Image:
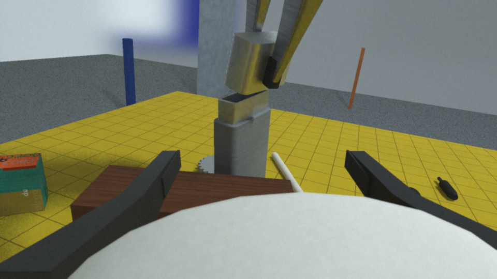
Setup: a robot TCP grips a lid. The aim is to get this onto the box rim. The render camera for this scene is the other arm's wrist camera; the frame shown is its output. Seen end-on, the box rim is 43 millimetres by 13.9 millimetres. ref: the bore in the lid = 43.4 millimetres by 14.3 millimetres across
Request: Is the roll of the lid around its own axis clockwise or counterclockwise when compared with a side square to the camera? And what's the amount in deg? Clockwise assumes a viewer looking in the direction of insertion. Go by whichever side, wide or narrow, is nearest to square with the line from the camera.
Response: Clockwise, 33°
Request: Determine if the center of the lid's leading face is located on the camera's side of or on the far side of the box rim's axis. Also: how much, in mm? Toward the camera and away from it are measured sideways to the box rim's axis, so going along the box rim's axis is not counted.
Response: Unclear from this view: probably between 3.0 mm to the camera's side and 7.0 mm to the far side. I'd look again from closer, or from another side.
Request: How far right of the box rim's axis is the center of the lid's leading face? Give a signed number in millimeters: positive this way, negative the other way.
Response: +6.8
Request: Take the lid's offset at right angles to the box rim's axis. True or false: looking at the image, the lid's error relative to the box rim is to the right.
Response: True
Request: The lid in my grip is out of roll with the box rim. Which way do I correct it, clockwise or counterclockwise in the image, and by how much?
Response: Counterclockwise, by 5°.
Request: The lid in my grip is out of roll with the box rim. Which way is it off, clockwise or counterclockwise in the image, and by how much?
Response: Clockwise, by 5°.
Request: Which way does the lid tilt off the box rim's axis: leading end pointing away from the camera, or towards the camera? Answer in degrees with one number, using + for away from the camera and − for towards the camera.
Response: +6
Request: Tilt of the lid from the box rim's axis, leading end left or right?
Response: Left
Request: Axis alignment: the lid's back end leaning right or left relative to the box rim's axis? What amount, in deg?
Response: Right, 10°
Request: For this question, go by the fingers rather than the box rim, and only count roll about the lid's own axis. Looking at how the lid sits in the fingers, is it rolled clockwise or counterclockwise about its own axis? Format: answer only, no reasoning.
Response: Counterclockwise
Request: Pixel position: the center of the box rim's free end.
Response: (245, 94)
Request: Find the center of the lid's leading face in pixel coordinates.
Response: (255, 83)
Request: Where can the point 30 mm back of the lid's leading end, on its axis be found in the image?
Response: (267, 38)
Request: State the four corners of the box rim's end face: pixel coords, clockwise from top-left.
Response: (216, 99), (253, 85), (270, 89), (234, 104)
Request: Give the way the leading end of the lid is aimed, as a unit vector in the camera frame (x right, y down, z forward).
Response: [-0.22, 0.82, 0.52]
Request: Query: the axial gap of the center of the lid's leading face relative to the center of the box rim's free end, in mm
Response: 6.8 mm
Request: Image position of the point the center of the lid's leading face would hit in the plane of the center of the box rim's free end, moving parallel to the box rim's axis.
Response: (255, 93)
